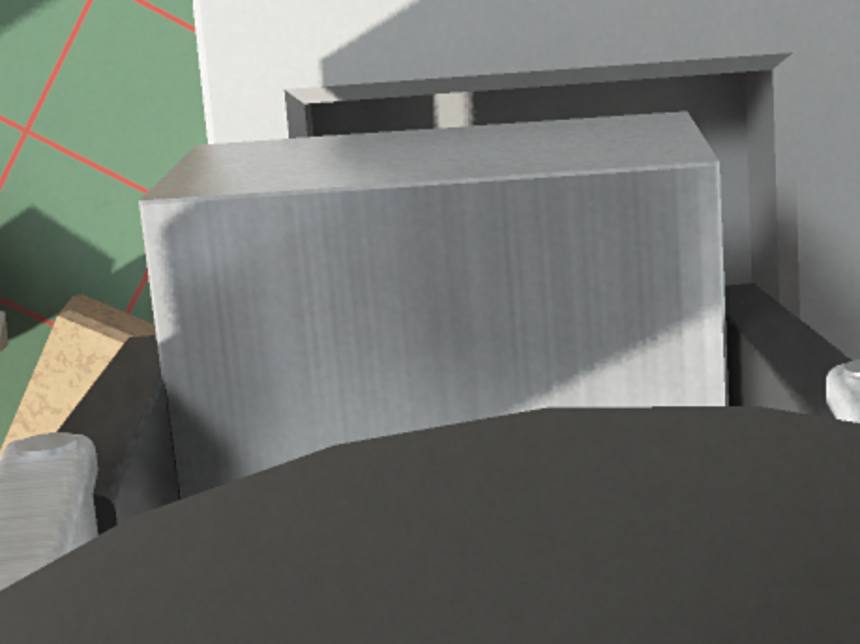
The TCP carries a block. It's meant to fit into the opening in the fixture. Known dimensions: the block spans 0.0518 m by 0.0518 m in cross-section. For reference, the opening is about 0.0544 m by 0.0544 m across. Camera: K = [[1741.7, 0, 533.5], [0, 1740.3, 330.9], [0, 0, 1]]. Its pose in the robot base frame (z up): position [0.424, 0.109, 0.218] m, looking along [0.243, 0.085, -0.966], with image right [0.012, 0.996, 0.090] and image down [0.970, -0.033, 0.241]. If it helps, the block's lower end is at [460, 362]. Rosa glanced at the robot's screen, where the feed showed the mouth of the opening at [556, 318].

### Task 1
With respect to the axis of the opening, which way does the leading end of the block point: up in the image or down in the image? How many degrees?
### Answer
Up, 2°

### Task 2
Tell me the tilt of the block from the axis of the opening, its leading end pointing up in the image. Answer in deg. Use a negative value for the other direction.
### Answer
2

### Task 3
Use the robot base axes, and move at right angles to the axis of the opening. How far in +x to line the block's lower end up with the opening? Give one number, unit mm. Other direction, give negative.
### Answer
-1

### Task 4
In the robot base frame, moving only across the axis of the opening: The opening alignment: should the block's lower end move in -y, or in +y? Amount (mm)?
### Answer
+y, 12 mm

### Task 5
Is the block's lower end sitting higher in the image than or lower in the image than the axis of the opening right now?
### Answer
Lower

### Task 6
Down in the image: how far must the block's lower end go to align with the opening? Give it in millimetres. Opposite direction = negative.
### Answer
-1

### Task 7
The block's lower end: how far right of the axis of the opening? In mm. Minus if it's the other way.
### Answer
-12

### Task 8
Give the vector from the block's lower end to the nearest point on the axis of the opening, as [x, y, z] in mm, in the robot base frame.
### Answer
[-1.0, 12.0, 0.0]

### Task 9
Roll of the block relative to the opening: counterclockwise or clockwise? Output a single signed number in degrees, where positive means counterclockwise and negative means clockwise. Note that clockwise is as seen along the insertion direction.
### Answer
0

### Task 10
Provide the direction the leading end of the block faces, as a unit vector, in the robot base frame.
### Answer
[-0.03, 0.08, -1.00]
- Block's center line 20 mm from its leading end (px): [455, 420]
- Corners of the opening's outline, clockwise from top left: [303, 105], [776, 71], [789, 514], [346, 555]
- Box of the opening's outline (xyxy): [303, 71, 789, 555]
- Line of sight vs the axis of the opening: 15°
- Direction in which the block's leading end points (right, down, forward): [-0.01, -0.27, 0.96]

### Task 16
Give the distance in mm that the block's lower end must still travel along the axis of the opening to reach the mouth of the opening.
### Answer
Unclear from nearly end-on: probably 7 to 28 mm. A look from the side would settle it.
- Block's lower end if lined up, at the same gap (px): [570, 349]
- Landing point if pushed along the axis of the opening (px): [454, 330]
